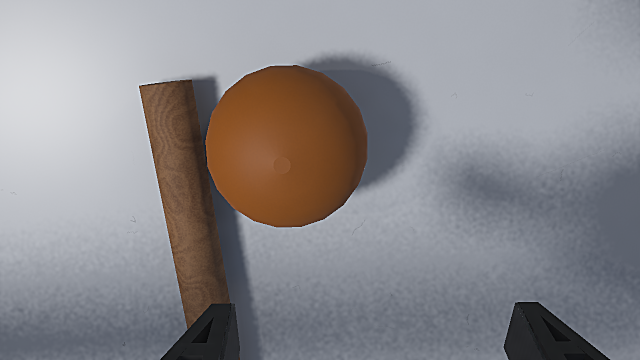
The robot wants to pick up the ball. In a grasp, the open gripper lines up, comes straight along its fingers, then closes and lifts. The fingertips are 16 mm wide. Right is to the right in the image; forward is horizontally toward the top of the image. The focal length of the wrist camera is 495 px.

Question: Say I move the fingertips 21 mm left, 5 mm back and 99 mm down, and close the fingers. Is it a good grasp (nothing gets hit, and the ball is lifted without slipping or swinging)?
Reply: No.
